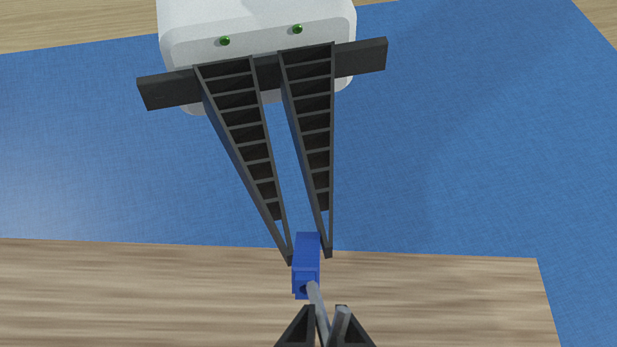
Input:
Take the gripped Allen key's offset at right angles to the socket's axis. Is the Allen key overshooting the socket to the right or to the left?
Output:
right

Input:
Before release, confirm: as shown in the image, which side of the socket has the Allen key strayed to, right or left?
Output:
Right

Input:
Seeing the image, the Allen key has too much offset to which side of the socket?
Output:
The right

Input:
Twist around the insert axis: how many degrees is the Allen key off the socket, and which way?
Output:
14°, clockwise

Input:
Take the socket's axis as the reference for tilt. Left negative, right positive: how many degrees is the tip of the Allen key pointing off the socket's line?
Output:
-9°

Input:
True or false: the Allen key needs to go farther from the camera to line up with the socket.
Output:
True
